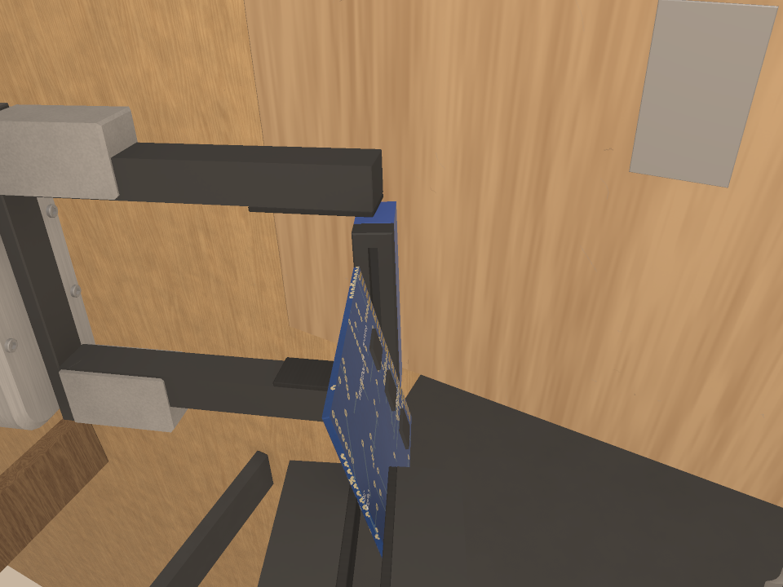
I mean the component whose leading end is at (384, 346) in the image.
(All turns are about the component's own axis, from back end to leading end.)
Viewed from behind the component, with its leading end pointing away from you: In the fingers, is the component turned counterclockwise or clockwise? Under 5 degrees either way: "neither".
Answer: counterclockwise
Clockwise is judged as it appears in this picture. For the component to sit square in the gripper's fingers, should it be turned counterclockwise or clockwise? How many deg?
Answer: clockwise, 18 degrees
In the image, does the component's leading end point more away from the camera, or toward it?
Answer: away
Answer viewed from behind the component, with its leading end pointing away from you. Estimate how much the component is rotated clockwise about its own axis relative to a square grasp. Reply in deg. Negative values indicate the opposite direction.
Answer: -18
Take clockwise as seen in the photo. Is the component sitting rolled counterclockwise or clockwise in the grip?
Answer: counterclockwise
